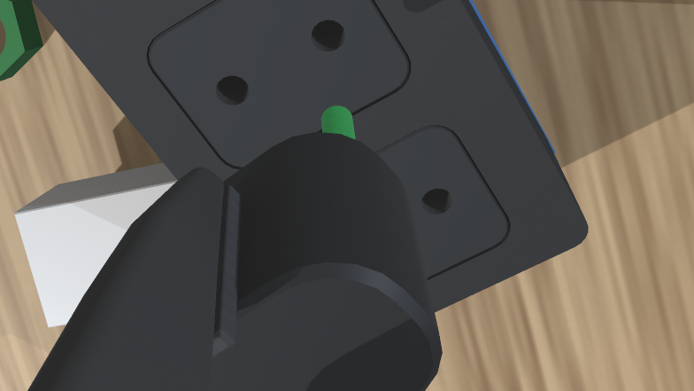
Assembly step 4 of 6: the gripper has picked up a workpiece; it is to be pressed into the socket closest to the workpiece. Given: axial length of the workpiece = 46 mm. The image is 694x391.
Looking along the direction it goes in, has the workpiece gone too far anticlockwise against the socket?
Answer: Yes
